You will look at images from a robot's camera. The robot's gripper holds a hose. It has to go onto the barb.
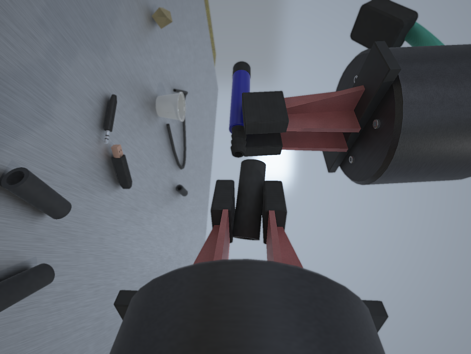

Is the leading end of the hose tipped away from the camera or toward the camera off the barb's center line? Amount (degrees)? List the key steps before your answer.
If it were straight, the hose would be seen about 57° from end-on
It's seen about 68° from end-on
Its back end leans 68 - 57 = 11° away from the camera, so its leading end points toward the camera
Answer: 11° toward
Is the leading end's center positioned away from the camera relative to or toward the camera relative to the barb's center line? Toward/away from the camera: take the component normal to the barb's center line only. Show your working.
Leading end at (253, 163), barb at (238, 154)
Gap along the axis ≈ 2.4 mm
Pushed straight on, it lands at (253, 160)
Its miss has a component of 6.0 px away from the camera
Scale that way ≈ 0.95 px/mm
Offset = 6.0 / 0.95 = 6.3 mm
Answer: Away
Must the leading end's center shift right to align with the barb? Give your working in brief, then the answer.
Leading end at (253, 163), barb at (238, 154)
Gap along the axis ≈ 2.4 mm
Pushed straight on, it lands at (253, 160)
Its miss has a component of 15.8 px right
Scale that way ≈ 1.67 px/mm
Offset = 15.8 / 1.67 = 9.5 mm
Answer: No
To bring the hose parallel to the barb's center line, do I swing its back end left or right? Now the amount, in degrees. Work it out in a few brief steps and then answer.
Leading end at (253, 163)
30 mm back along its center line: (248, 212)
If it were straight, that would be at (253, 210)
The difference has a component of 4.6 px left
At about 1.8 px/mm, that's 4.6 / 1.8 = 2.6 mm
Its back end leans asin(2.6 / 30) = 5° that way, so its leading end points right
Answer: 5° right
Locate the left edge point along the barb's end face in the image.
(231, 154)
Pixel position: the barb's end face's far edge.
(238, 157)
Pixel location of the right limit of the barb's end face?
(244, 154)
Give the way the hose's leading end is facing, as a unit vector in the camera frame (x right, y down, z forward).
[0.12, -0.94, 0.31]
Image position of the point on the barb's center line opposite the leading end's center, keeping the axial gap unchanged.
(237, 157)
